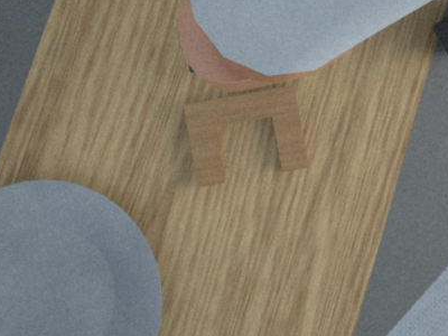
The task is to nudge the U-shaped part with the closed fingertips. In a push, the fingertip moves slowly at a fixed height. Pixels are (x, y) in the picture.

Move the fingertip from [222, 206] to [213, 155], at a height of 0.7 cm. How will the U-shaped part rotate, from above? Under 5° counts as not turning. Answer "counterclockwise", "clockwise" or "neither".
clockwise
